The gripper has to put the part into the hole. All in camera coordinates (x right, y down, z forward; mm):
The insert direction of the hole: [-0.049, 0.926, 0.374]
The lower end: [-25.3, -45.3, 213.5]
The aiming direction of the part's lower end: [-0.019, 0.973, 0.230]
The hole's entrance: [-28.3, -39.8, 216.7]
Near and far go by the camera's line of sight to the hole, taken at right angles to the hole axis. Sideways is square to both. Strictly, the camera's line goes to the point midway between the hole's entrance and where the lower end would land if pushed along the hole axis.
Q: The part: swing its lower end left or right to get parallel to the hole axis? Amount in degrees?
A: Left, 1 degree

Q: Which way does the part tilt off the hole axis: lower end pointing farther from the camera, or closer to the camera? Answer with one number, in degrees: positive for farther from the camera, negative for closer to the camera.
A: -9

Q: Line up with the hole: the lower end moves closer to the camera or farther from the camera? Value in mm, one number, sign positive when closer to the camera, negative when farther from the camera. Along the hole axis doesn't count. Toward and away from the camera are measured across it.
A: -1

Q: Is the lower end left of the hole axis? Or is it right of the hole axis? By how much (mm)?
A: Right, 3 mm
